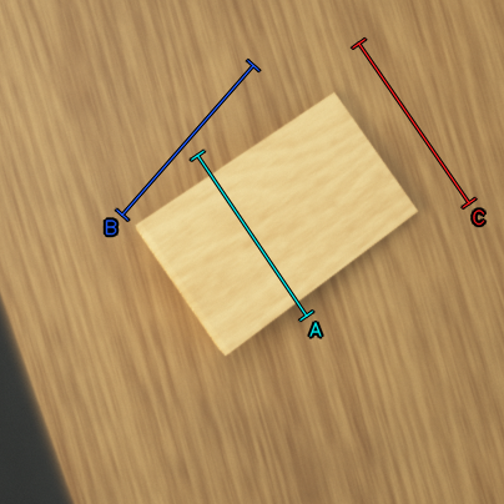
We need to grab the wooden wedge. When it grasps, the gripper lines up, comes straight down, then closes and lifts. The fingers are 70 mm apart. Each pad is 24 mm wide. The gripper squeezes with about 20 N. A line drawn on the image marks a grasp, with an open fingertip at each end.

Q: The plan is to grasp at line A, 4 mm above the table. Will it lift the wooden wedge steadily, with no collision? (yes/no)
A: yes
